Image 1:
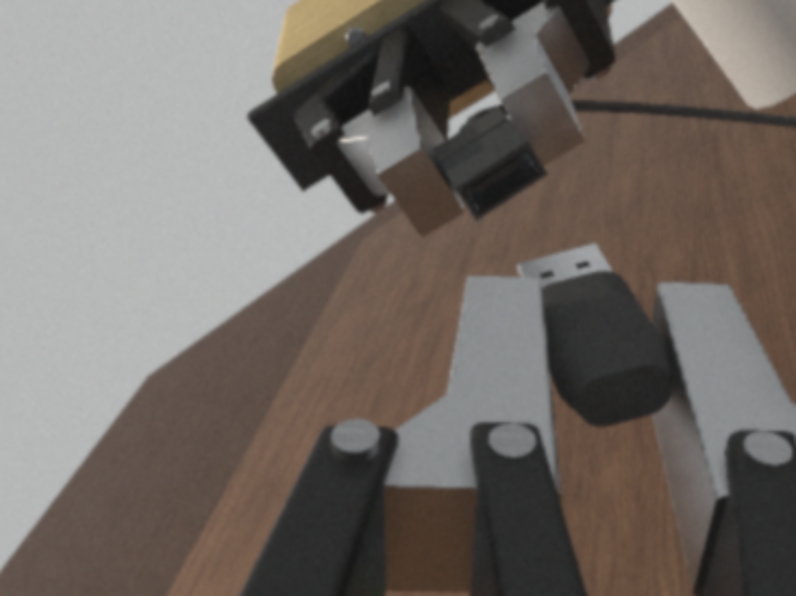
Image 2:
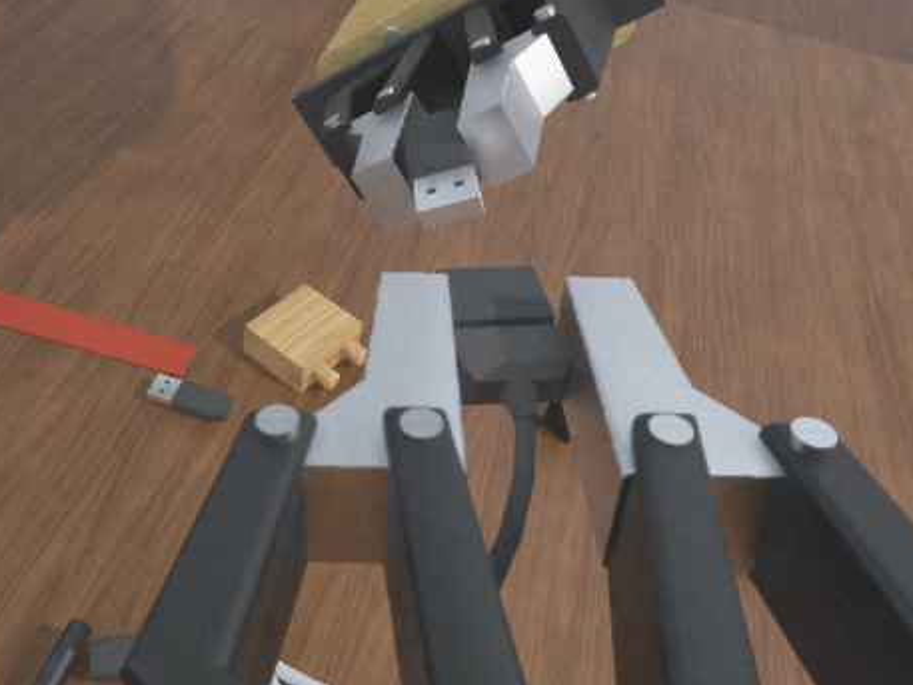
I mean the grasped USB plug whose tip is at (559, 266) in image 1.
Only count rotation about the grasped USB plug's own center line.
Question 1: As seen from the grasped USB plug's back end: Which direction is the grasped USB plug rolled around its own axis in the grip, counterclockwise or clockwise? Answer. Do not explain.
Counterclockwise
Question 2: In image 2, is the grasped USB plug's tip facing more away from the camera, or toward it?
Toward
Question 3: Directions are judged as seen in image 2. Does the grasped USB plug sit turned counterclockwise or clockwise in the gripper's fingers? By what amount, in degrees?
Clockwise, 15°
